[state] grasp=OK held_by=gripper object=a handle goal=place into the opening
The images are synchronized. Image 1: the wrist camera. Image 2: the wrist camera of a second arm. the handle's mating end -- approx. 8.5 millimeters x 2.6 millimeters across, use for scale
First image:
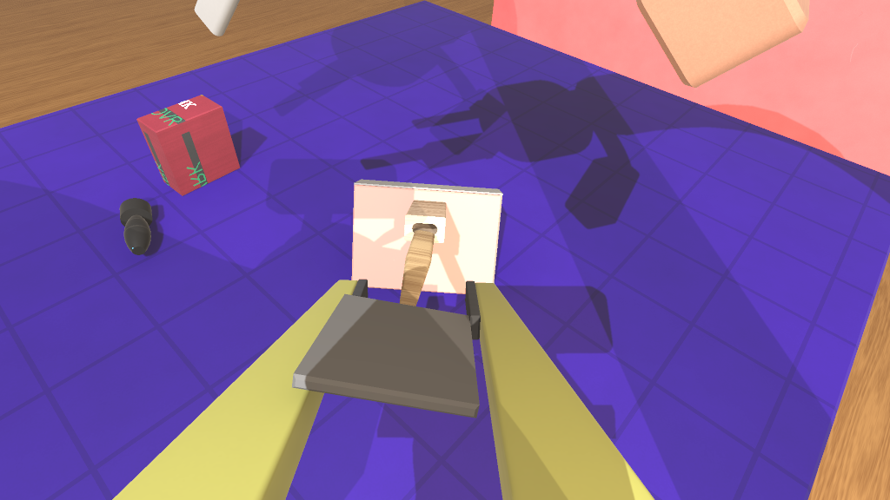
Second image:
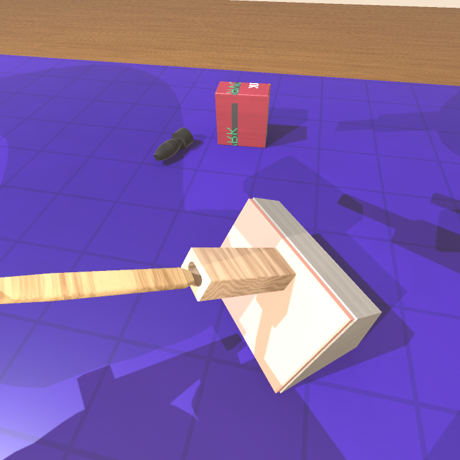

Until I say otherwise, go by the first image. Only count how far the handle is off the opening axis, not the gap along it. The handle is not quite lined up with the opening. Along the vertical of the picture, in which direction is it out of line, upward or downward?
Downward

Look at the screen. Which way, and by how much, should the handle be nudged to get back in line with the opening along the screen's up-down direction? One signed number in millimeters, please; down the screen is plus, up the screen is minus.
-1.4 mm

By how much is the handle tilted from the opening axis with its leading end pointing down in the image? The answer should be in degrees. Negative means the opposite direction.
0

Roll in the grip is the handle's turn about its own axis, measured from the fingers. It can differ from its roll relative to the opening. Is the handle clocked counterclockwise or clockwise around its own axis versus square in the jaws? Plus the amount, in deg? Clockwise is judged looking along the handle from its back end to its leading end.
Clockwise, 9°

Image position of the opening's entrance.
(424, 229)

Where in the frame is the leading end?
(424, 232)

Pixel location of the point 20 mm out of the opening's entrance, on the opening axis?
(422, 239)

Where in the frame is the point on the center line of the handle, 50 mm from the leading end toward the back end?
(417, 264)

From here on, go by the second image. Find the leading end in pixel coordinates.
(191, 277)

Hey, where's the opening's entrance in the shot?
(194, 274)

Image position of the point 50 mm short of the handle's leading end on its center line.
(29, 288)

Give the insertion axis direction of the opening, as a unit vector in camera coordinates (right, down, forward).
[0.77, 0.04, 0.64]

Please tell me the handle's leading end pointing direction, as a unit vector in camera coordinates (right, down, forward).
[0.77, 0.04, 0.64]

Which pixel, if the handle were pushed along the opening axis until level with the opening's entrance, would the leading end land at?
(193, 276)

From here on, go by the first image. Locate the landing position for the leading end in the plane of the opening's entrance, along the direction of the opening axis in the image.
(425, 232)
